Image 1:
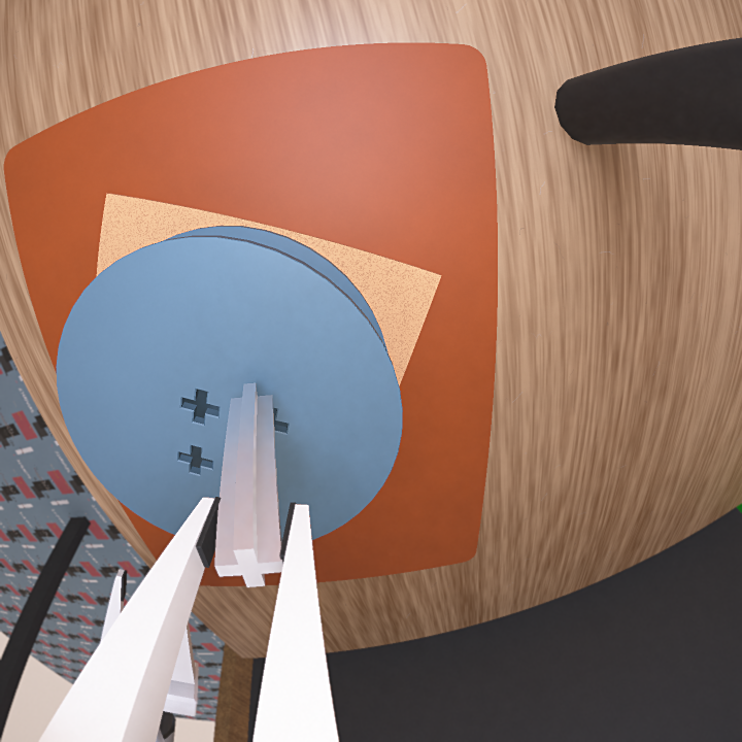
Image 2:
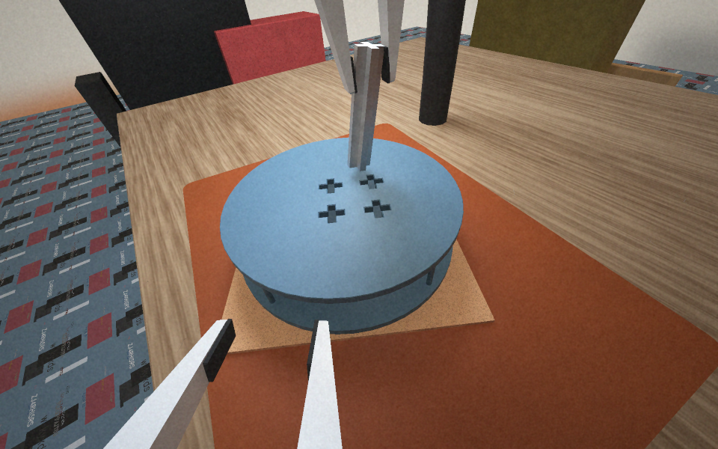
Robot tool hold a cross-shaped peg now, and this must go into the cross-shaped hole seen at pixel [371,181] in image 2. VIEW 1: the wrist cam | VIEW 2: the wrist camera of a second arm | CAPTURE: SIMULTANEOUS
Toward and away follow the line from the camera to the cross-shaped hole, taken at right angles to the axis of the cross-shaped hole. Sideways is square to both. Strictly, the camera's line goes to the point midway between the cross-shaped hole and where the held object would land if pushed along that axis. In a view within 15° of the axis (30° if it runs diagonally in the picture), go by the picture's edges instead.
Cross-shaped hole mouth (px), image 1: (267, 424)
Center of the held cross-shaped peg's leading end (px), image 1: (252, 401)
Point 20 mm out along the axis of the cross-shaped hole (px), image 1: (263, 445)
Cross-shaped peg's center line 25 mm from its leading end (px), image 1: (250, 429)
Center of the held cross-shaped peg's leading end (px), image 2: (358, 165)
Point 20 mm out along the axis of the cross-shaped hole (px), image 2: (371, 164)
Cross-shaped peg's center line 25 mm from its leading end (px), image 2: (360, 142)
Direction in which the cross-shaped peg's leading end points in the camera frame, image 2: [-0.08, 0.72, 0.69]
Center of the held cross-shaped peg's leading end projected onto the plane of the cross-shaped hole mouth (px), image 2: (359, 172)
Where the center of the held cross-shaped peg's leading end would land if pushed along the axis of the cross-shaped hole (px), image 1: (254, 393)
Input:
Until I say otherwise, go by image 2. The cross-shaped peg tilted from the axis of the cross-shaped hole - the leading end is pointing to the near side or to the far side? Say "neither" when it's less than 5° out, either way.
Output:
neither
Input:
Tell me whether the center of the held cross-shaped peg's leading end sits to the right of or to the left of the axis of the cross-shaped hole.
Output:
Left
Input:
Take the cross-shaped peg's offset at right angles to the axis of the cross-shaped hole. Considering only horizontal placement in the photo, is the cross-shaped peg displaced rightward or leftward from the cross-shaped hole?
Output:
It's displaced leftward.
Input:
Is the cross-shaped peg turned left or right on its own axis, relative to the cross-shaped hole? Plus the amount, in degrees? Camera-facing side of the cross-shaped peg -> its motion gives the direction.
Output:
Right, 16°
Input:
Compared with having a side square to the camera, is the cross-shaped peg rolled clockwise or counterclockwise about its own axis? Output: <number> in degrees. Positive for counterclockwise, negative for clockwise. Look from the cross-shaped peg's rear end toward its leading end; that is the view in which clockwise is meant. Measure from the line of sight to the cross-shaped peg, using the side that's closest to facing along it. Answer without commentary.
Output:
25
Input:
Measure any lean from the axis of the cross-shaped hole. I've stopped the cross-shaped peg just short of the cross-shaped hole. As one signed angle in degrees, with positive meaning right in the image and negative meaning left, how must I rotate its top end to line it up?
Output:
-8°
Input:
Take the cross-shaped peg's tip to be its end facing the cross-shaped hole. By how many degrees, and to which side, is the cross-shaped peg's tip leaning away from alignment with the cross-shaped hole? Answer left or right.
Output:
8 degrees, left
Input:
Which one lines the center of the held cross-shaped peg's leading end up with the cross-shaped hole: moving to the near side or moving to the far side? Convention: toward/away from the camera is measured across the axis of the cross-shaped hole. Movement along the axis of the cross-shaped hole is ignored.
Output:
Near side
